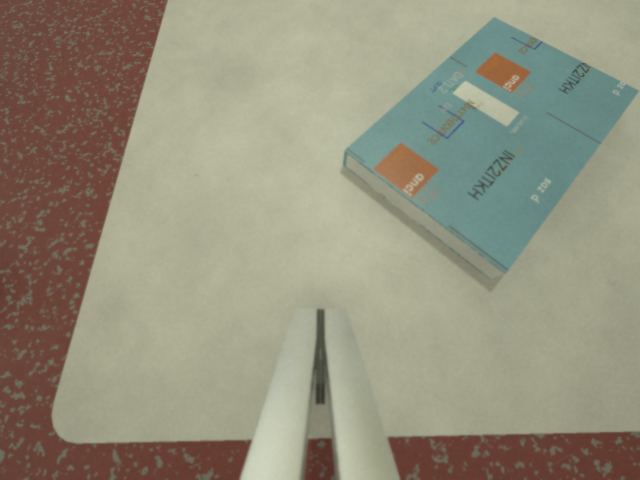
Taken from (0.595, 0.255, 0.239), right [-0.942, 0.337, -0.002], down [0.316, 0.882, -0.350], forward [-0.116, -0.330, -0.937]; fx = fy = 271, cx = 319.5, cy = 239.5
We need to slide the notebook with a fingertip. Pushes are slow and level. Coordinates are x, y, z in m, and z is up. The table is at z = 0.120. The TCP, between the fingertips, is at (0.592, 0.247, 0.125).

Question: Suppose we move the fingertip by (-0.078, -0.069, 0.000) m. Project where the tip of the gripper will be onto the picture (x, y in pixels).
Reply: (416, 137)

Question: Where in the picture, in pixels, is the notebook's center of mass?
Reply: (492, 127)

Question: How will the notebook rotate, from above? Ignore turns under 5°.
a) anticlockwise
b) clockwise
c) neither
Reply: b

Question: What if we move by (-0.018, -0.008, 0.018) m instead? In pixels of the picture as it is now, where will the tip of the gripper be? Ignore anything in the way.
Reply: (359, 275)

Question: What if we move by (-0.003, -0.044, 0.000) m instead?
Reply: (295, 221)
